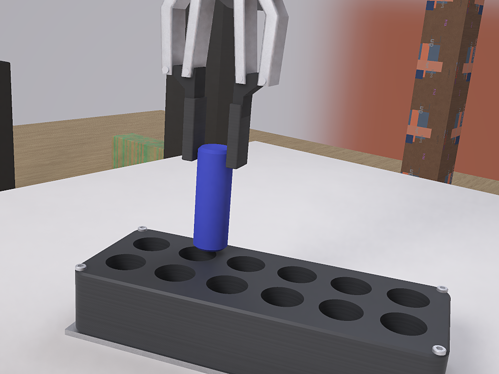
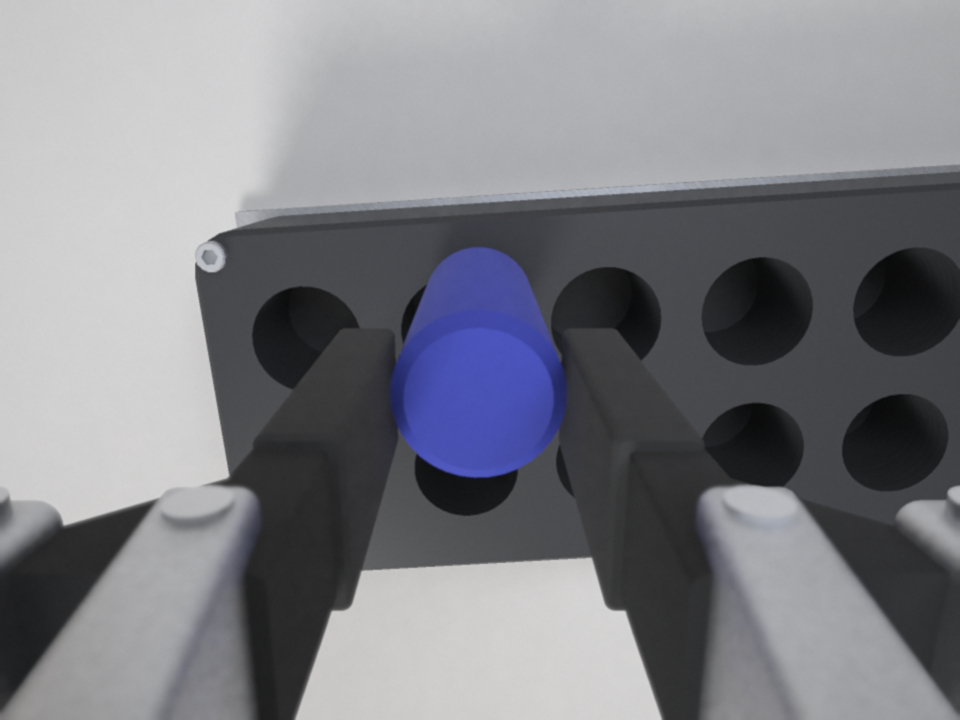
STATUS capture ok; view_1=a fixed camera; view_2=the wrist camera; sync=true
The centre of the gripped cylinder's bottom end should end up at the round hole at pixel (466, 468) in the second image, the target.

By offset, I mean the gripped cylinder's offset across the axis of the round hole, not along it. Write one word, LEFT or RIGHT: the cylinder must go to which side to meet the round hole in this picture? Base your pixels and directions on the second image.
LEFT

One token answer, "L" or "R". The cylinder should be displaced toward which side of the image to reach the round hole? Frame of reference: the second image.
L

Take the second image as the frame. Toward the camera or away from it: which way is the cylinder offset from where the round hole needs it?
Toward
